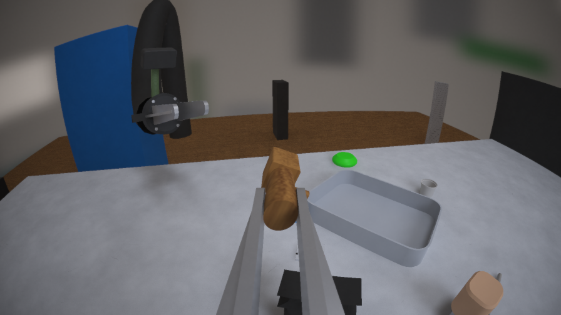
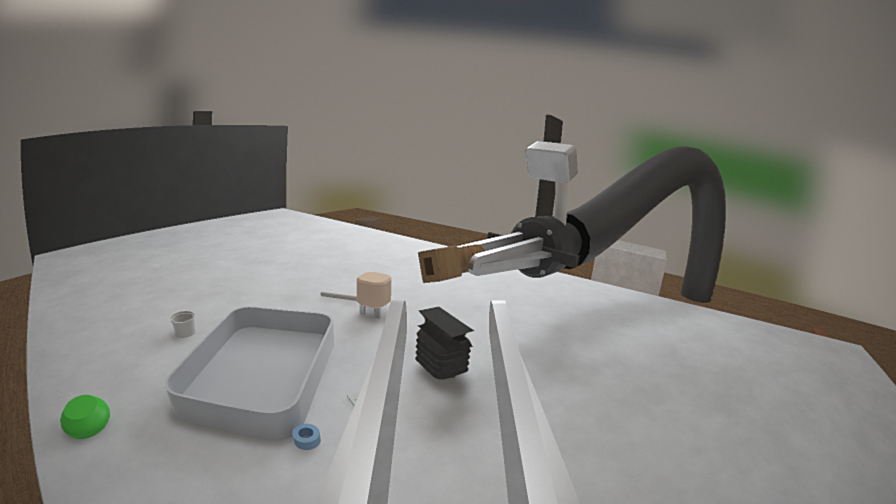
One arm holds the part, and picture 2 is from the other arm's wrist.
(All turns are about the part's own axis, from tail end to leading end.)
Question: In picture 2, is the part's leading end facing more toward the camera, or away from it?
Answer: toward

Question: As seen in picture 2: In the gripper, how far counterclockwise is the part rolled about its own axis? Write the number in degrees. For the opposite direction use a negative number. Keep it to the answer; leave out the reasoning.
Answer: +21

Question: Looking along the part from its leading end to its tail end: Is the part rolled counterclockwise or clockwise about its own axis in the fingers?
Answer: counterclockwise

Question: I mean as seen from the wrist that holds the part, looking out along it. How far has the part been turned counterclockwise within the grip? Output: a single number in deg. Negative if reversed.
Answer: -21

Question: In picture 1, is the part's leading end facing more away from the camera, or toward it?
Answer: away

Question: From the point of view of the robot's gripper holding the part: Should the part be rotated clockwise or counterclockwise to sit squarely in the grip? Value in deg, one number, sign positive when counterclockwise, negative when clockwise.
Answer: +21
